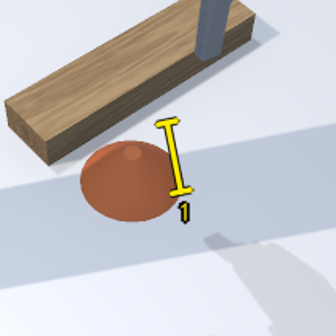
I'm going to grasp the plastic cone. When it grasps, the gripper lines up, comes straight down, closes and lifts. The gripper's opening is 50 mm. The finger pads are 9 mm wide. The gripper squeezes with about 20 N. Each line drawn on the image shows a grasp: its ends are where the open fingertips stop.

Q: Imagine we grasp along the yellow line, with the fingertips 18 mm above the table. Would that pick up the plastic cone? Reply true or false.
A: false
